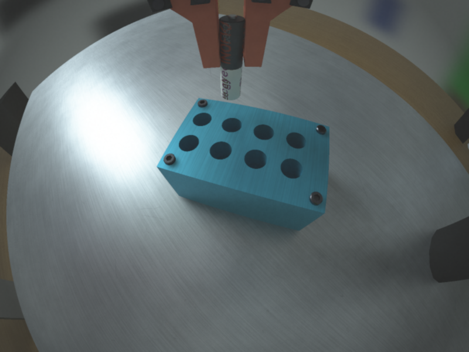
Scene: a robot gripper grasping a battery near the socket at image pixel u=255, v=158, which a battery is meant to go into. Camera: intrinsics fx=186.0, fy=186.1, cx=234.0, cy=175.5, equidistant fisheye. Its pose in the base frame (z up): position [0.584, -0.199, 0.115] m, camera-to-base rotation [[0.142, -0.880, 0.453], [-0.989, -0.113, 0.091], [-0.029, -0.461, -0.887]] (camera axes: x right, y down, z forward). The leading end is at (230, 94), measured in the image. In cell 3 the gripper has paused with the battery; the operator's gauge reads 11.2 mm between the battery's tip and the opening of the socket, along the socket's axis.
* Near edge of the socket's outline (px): (256, 168)
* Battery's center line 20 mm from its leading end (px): (231, 64)
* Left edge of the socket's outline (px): (244, 158)
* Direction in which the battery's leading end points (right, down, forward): [-0.03, 0.39, 0.92]
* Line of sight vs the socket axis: 33.0 degrees
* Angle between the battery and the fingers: 6.3 degrees
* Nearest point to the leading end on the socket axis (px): (257, 144)
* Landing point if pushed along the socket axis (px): (231, 109)

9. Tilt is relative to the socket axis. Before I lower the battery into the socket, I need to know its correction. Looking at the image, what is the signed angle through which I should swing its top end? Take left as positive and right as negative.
3.5°

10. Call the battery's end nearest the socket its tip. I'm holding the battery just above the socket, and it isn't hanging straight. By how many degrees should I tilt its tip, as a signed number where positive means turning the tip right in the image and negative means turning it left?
3.5°

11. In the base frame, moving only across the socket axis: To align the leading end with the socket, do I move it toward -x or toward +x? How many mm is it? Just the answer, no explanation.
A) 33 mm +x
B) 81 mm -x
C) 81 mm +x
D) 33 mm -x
D

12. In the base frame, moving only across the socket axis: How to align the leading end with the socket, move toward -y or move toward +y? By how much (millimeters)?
17 mm -y

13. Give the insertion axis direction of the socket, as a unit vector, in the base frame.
[0.00, 0.00, -1.00]

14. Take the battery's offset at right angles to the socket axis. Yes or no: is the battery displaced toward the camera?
No

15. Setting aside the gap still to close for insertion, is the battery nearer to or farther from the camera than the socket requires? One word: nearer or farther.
farther

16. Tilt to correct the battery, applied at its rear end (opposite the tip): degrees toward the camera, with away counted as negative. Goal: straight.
-4.7°

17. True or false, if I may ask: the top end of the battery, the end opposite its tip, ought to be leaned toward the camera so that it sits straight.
False

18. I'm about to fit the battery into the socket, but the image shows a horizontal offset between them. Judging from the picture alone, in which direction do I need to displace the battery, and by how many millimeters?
Right, 13 mm.

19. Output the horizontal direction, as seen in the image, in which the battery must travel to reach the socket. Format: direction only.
right
